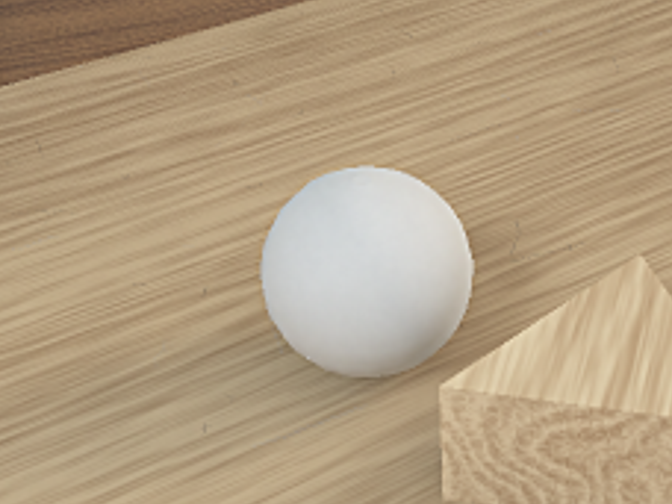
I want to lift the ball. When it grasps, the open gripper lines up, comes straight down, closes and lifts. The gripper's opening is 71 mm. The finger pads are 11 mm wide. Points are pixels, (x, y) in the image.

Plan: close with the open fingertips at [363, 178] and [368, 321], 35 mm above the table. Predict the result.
It's held firmly, and lifts cleanly.
